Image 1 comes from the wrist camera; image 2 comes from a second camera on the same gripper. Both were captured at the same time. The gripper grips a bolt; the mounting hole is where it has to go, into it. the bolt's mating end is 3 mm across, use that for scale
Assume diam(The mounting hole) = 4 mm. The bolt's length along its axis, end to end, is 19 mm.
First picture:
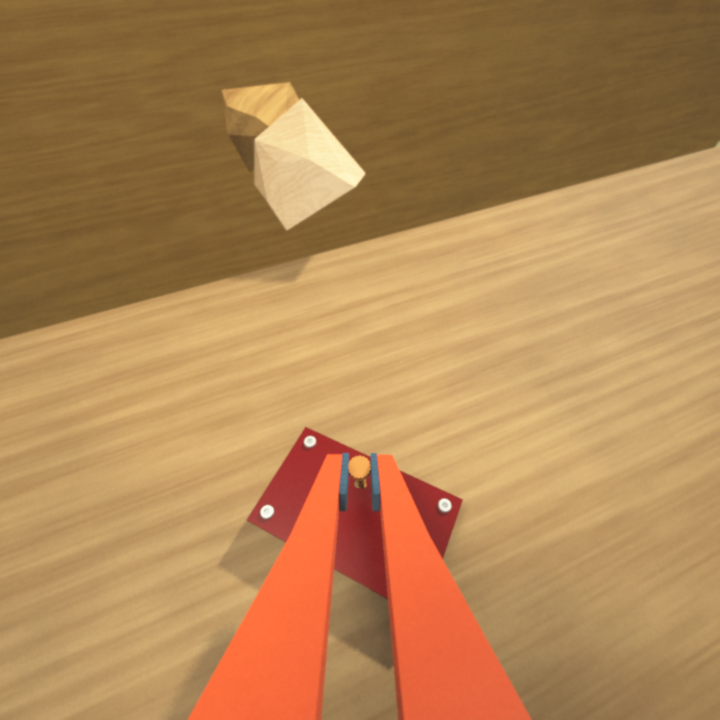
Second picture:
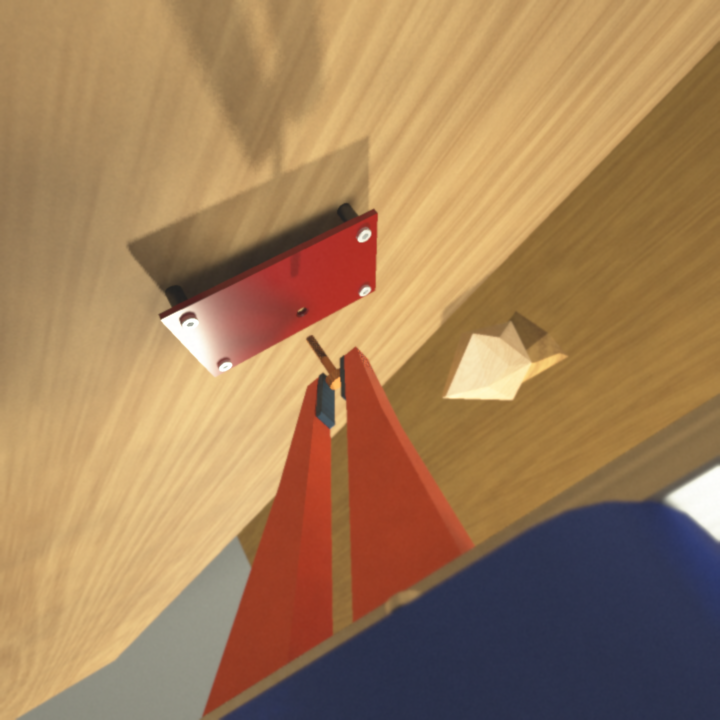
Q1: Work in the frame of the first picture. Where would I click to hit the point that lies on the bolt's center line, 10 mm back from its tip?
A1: (360, 476)
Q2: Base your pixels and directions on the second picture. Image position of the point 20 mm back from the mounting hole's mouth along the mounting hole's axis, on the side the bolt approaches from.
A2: (330, 356)
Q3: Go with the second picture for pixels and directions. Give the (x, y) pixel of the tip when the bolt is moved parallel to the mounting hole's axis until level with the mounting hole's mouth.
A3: (292, 310)
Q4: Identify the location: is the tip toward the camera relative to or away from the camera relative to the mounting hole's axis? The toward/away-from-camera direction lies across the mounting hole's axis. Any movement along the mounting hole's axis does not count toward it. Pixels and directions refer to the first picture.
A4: Toward
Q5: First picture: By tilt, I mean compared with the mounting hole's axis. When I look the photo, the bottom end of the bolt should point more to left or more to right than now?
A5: left
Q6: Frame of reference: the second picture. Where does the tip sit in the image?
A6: (309, 337)
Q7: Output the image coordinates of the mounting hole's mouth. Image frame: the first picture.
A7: (359, 482)
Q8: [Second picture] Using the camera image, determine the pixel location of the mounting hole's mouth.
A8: (302, 312)
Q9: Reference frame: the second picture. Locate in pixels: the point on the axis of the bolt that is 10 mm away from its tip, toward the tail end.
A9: (324, 360)
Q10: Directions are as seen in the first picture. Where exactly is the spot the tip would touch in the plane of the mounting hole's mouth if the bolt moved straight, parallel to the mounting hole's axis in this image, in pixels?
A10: (362, 496)
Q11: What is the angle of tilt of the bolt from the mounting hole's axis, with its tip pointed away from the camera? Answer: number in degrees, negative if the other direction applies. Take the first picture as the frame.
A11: +3
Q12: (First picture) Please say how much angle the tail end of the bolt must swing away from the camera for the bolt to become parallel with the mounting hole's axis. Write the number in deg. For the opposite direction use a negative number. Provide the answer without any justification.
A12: +3
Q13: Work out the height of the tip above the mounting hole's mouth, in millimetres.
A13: 12.4 mm
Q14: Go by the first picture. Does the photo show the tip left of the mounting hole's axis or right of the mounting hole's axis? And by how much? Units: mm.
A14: Right, 1.1 mm
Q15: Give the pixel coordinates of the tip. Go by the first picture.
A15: (362, 484)
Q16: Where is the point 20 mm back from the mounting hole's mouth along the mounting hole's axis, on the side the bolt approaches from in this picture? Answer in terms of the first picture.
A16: (359, 461)
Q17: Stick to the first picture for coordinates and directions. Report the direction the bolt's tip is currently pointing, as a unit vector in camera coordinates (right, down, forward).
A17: [0.05, 0.55, 0.83]
